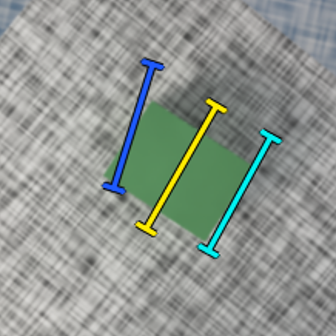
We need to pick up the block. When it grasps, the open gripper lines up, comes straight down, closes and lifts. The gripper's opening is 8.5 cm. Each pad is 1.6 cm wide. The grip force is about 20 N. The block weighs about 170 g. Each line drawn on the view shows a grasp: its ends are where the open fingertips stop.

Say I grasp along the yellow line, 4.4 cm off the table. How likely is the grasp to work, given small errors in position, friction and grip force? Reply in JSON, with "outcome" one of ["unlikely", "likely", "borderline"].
{"outcome": "likely"}
